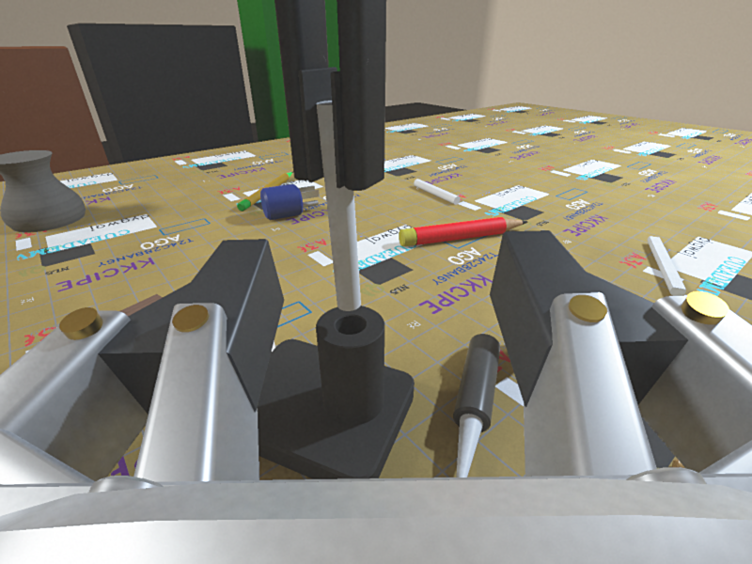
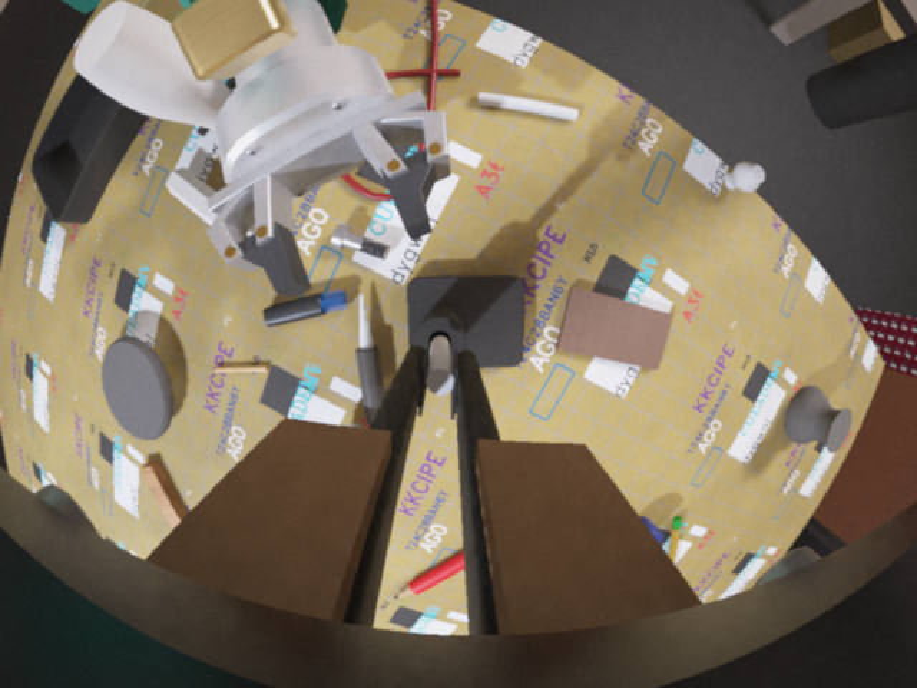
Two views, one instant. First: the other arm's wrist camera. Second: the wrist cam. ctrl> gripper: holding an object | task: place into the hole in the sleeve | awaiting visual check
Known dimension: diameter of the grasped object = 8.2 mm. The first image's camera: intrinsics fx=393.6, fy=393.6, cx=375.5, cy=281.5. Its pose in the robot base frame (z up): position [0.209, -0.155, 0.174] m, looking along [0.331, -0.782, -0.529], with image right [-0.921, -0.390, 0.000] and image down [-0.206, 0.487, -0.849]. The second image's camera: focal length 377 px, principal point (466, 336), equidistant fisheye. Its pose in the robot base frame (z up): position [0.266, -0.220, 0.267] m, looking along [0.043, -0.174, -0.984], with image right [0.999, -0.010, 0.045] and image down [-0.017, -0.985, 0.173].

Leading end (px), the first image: (349, 303)
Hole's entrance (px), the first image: (350, 324)
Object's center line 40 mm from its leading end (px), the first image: (339, 192)
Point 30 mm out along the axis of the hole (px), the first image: (347, 249)
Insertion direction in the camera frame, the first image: [0.00, 0.85, 0.53]
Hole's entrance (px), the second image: (440, 341)
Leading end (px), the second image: (440, 345)
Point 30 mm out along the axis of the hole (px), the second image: (438, 355)
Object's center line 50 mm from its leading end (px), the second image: (440, 370)
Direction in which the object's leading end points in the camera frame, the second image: [-0.07, -0.15, 0.99]
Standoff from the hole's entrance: 8.8 mm
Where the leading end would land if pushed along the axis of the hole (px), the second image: (440, 341)
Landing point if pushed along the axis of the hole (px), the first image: (349, 324)
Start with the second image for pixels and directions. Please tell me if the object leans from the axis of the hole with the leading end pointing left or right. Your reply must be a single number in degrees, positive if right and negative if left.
-1
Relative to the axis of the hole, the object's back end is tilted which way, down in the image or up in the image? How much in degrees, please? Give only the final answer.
Up, 1 deg
